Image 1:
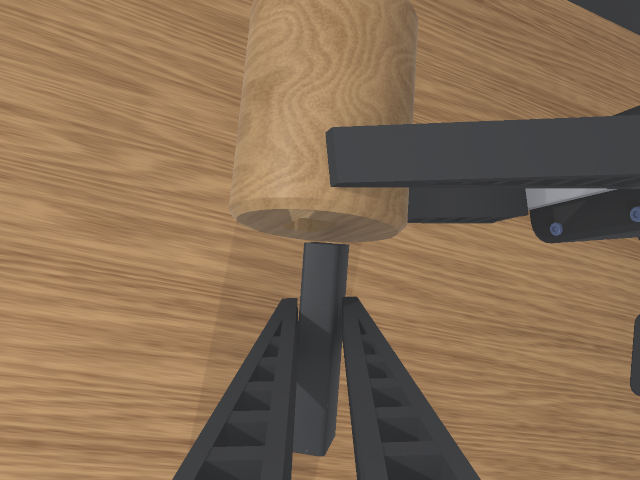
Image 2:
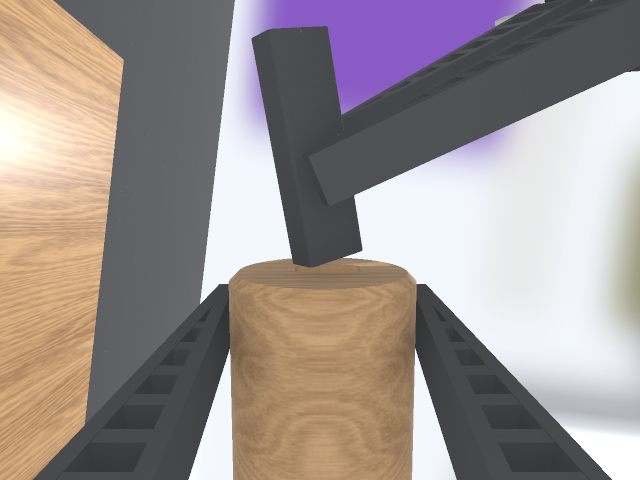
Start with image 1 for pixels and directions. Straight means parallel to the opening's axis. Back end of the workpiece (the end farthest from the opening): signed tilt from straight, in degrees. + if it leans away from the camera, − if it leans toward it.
11°
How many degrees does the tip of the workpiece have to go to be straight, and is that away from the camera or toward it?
11°, away from the camera
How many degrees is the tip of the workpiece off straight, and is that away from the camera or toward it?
11°, toward the camera
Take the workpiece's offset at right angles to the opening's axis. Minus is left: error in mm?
5.6 mm
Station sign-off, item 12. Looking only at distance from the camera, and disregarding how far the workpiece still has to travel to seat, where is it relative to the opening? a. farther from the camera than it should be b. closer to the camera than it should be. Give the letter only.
a
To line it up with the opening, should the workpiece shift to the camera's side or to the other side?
the camera's side
